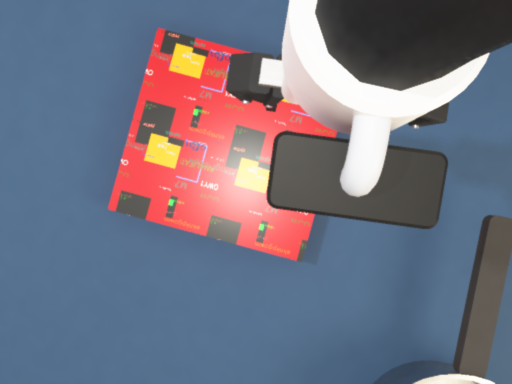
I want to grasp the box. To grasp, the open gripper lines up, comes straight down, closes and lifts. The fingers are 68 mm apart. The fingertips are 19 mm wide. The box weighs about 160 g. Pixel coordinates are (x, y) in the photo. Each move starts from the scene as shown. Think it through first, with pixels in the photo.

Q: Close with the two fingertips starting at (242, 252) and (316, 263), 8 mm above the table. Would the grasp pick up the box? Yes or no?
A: Way in: a finger hits the box at (243, 246).
Answer: No

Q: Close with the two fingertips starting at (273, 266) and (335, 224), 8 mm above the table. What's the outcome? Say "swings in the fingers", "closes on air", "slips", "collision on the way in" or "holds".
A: Way in: clear.
The fingers overlap it by 14 mm from their tips.
They meet a corner or a slope.
That's too steep for friction to hold.
Answer: slips
